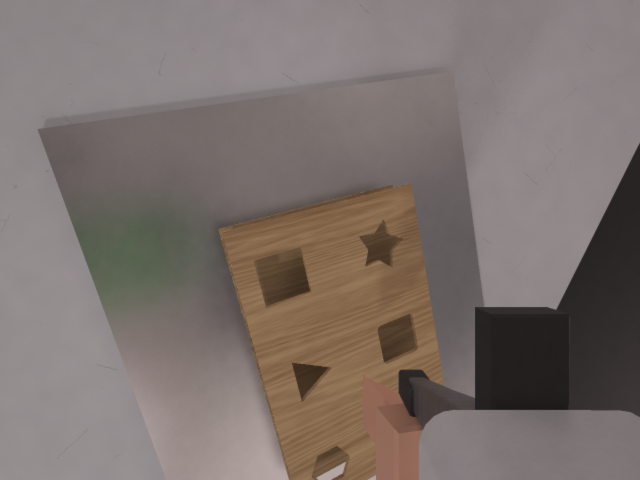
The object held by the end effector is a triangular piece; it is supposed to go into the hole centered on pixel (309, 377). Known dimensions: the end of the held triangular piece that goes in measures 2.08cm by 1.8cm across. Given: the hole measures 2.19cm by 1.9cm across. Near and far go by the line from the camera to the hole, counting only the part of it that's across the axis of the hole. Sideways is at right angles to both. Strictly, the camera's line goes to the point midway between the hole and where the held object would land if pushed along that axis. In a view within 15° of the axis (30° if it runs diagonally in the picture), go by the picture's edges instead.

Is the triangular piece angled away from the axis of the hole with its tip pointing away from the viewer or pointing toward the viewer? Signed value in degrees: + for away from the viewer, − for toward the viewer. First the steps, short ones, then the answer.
Tip at (376, 399)
30 mm back along its center line: (413, 440)
If it were straight, that would be at (423, 447)
The difference has a component of 11.1 px toward the viewer
At about 2.28 px/mm, that's 11.1 / 2.28 = 4.9 mm
Its tail end leans asin(4.9 / 30) = 9° that way, so its tip points away from the viewer
=> 9
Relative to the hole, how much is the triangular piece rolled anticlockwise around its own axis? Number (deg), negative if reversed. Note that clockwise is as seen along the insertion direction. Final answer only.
-15
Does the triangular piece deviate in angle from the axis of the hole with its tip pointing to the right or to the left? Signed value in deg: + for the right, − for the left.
2
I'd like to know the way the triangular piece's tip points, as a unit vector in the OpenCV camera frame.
[-0.24, 0.00, 0.97]
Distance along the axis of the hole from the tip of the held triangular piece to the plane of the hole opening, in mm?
33.3 mm
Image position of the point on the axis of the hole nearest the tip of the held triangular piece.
(336, 418)
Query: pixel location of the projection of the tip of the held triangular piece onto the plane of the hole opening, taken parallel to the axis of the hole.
(342, 363)
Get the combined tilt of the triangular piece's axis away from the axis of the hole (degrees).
10 deg
